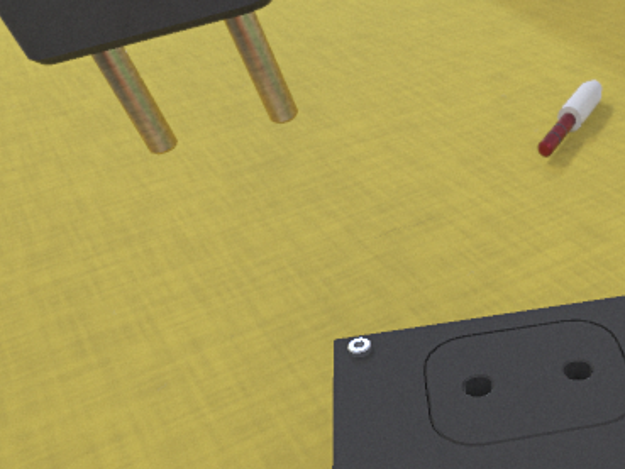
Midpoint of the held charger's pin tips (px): [225, 133]
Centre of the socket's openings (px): [528, 377]
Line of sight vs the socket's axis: 48°
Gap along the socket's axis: 0.046 m
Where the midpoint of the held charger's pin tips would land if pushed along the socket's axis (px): [305, 365]

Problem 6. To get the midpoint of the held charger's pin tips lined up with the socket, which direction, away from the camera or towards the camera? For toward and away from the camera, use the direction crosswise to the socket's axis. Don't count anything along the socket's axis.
Towards

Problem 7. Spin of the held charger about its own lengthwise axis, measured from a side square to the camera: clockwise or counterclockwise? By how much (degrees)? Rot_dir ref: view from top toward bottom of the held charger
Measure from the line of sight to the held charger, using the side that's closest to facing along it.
Clockwise, 21°

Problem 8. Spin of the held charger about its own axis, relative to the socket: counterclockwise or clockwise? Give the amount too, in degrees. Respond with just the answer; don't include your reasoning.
Clockwise, 4°

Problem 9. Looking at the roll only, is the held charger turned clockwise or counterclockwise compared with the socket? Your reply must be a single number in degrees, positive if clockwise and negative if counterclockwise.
4
